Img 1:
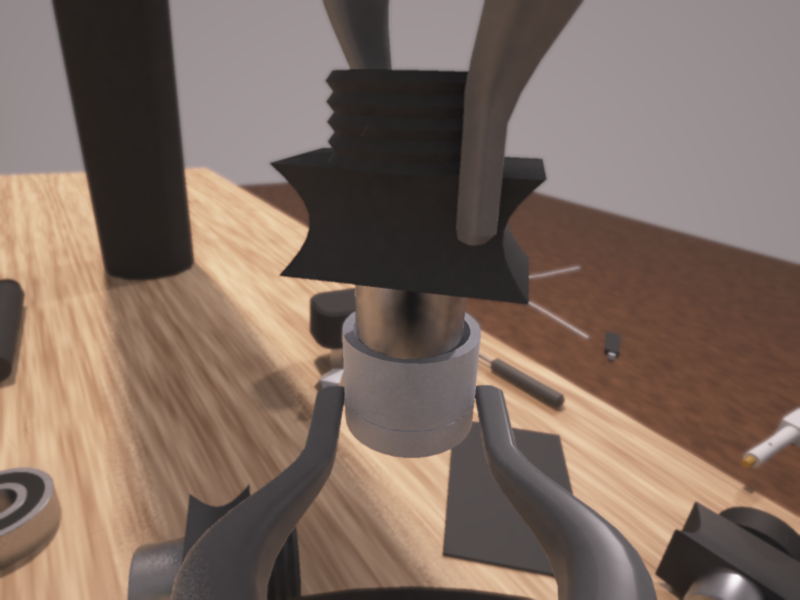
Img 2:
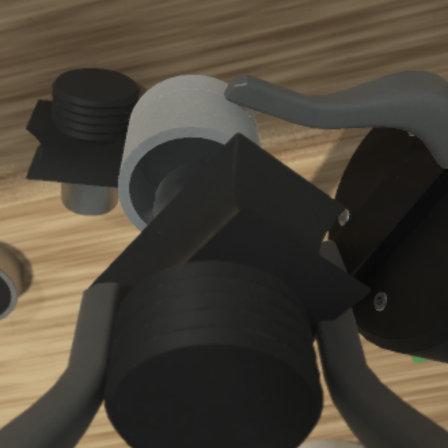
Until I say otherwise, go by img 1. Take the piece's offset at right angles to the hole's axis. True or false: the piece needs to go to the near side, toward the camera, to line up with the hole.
False

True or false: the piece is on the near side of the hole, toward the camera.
True

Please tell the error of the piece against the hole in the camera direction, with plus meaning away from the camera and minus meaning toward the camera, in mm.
-4.2 mm
